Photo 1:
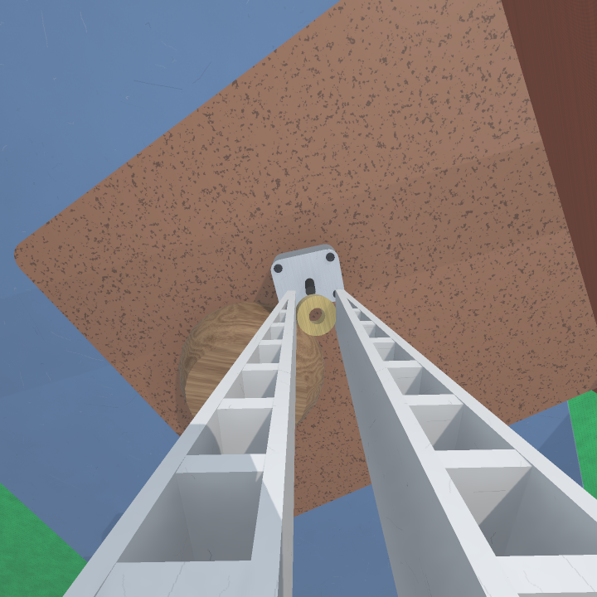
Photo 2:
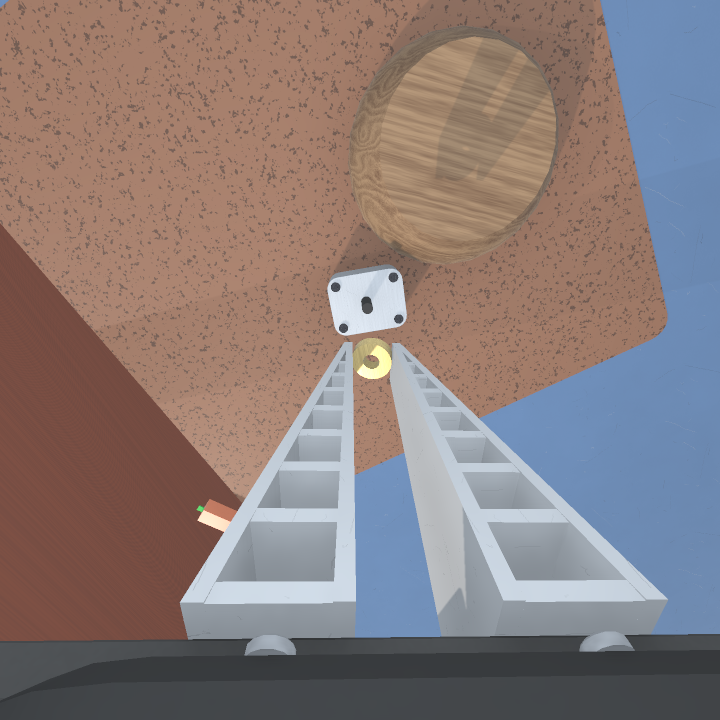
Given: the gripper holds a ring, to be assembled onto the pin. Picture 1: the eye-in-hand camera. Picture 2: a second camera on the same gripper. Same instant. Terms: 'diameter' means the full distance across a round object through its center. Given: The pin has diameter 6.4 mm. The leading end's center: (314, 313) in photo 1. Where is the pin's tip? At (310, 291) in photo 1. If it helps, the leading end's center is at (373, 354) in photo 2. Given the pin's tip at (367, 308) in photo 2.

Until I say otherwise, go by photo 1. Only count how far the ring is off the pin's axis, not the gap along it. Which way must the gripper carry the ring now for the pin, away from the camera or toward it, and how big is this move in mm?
Away from the camera, 7.8 mm.
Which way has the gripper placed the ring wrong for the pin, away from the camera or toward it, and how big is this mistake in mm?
Toward the camera, 7.8 mm.
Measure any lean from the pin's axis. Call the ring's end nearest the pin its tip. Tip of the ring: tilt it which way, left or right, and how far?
12° to the right
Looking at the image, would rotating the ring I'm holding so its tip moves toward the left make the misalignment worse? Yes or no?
Yes
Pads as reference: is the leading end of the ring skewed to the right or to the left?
Left
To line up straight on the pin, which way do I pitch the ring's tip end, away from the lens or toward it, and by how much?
Toward the lens, 9°
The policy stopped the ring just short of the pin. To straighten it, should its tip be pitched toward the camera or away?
Its tip should be pitched toward the camera.
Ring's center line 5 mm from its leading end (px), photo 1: (316, 315)
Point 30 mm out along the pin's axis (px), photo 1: (312, 309)
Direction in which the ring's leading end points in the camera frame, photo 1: [-0.18, -0.15, 0.97]
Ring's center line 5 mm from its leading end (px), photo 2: (371, 360)
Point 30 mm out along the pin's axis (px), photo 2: (370, 322)
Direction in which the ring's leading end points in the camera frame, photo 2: [0.16, -0.51, 0.84]
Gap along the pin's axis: 54.9 mm
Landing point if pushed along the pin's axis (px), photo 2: (367, 321)
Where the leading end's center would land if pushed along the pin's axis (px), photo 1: (309, 279)
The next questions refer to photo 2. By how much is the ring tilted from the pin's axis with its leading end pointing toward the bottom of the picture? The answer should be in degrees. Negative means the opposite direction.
-10
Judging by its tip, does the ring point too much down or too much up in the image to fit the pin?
up
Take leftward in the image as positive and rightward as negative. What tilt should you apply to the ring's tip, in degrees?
11°
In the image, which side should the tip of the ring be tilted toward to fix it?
Left
